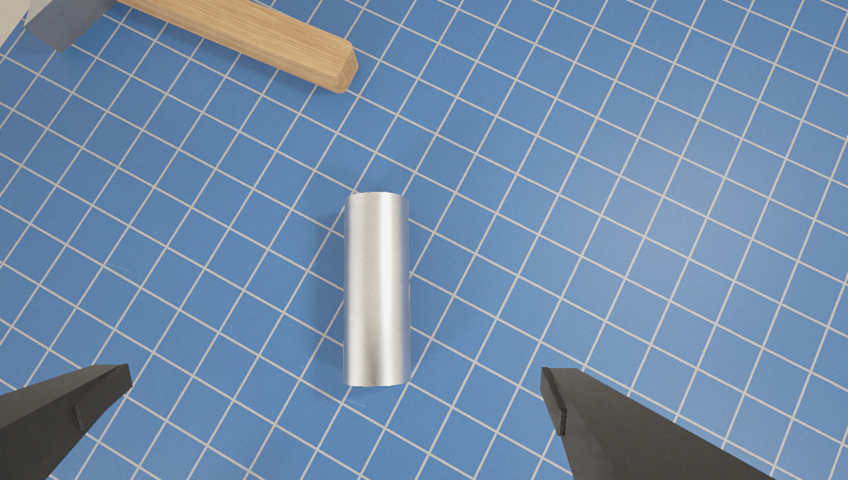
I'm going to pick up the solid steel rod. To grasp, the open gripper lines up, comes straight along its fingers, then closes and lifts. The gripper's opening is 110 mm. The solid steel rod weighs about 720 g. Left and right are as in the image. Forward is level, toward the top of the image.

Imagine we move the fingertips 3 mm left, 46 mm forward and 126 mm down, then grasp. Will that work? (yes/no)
yes

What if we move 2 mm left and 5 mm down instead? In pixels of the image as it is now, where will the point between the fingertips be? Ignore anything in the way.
[331, 374]

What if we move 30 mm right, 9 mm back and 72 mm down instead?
[441, 377]

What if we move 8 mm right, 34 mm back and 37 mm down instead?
[379, 466]

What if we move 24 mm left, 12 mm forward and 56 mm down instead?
[307, 325]
